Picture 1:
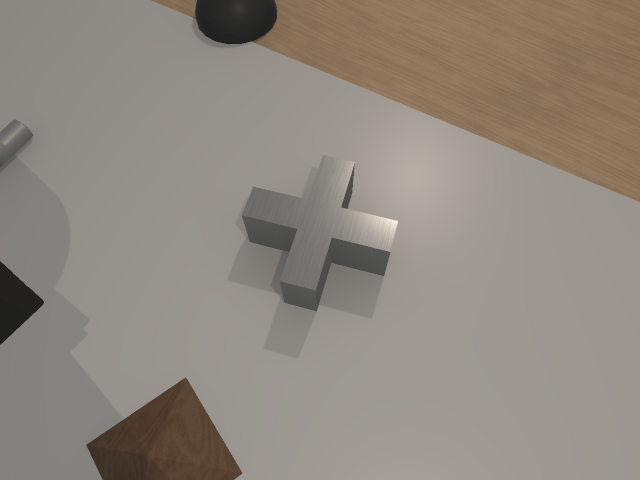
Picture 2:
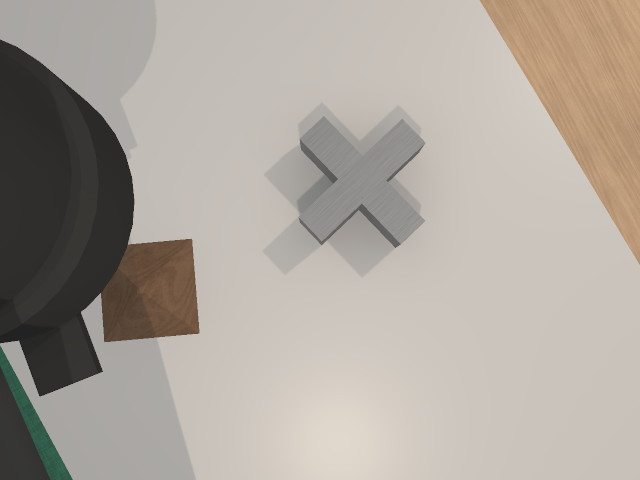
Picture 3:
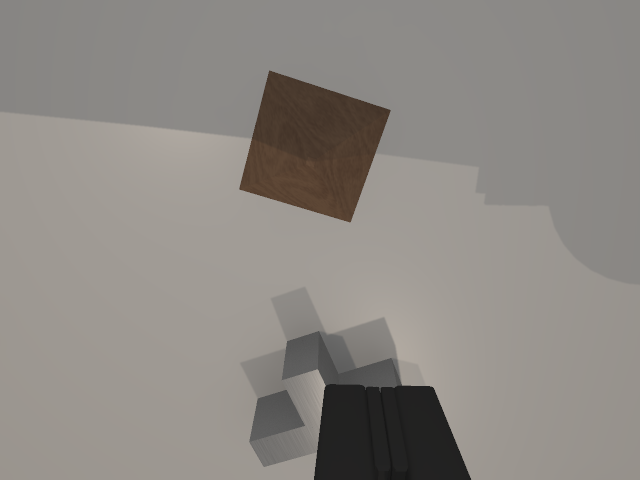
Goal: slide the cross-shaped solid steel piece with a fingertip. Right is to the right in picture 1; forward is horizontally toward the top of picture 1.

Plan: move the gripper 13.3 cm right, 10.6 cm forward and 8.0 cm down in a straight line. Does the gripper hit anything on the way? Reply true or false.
false
